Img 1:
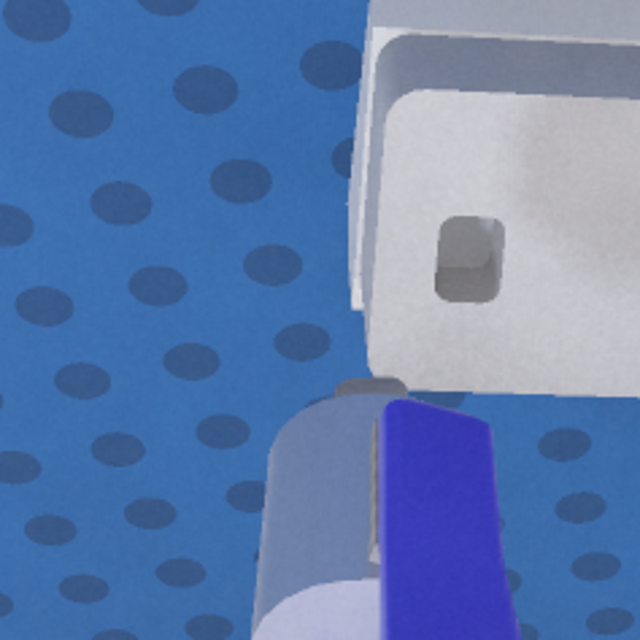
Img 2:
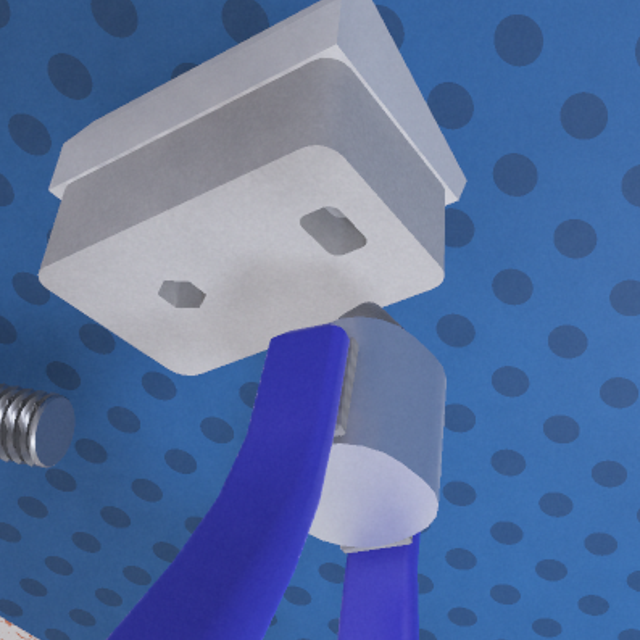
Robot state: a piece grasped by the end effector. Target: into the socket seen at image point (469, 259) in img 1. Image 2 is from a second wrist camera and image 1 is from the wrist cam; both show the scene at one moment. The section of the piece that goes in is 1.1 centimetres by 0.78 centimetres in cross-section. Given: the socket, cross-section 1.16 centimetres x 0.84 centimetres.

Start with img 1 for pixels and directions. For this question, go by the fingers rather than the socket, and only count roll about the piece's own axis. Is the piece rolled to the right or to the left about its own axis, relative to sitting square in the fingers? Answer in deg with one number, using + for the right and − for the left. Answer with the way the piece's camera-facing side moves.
-21
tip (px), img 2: (375, 329)
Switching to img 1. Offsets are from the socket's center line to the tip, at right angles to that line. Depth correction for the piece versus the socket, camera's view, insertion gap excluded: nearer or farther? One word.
nearer
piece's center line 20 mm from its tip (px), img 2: (361, 428)
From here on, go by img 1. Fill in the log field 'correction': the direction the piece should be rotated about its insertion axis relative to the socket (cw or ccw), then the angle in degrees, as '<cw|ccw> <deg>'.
cw 7
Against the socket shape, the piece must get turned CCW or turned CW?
CW
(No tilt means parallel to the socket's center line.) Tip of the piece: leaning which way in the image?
Right
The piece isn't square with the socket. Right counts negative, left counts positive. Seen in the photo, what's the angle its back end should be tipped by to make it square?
-5°
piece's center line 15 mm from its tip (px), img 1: (371, 526)
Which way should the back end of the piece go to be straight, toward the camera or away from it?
Toward the camera, by 8°.
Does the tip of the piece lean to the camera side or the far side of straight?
It leans to the camera side, by 8°.
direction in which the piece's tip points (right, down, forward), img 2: [-0.01, -0.76, 0.65]
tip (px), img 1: (372, 418)
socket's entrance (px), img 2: (333, 231)
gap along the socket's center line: 29.6 mm
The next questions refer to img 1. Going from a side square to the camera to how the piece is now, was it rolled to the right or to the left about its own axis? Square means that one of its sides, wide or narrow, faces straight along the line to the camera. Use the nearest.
left
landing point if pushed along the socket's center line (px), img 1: (360, 285)
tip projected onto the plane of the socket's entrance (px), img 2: (384, 190)
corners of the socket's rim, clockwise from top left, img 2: (294, 219), (333, 203), (371, 243), (334, 258)
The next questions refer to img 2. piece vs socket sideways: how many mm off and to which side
8.1 mm, right
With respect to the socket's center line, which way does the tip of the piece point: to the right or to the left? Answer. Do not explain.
right
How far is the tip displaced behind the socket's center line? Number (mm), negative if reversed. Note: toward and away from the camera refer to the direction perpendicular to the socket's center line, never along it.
-11.5
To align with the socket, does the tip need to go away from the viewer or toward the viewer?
away
